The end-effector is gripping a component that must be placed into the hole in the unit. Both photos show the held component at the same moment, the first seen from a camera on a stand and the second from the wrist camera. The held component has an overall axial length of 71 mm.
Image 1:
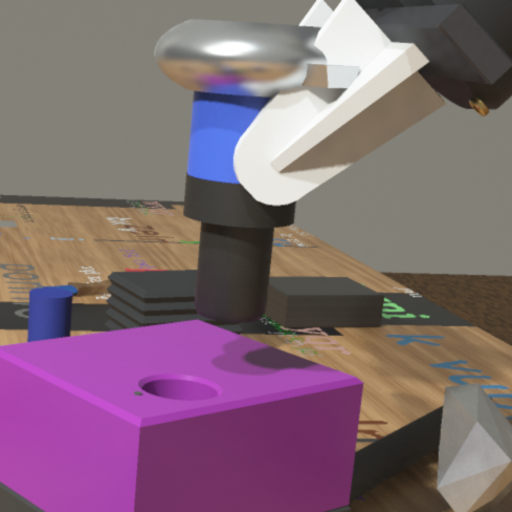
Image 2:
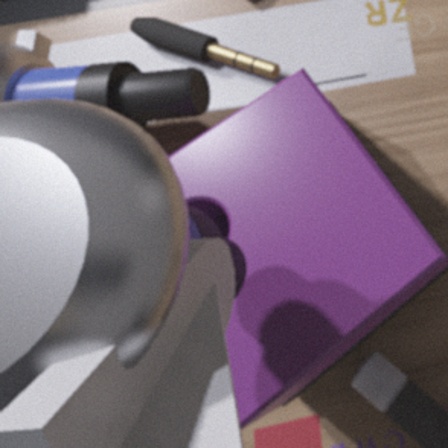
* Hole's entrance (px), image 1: [180, 386]
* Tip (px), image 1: [229, 314]
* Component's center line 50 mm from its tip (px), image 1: [247, 113]
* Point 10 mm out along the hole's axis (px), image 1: [183, 347]
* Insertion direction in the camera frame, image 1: [-0.06, 0.97, 0.24]
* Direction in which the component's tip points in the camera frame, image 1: [-0.06, 0.97, 0.24]
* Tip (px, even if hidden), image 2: [212, 274]
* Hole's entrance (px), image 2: [194, 232]
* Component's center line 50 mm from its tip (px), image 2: [71, 266]
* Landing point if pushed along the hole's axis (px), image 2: [237, 276]
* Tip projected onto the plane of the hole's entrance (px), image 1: [224, 373]

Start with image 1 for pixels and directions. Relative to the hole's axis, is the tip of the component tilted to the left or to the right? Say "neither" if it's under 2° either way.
neither

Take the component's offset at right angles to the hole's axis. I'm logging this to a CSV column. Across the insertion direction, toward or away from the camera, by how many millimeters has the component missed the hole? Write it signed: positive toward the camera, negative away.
-14.4

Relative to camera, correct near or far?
Near
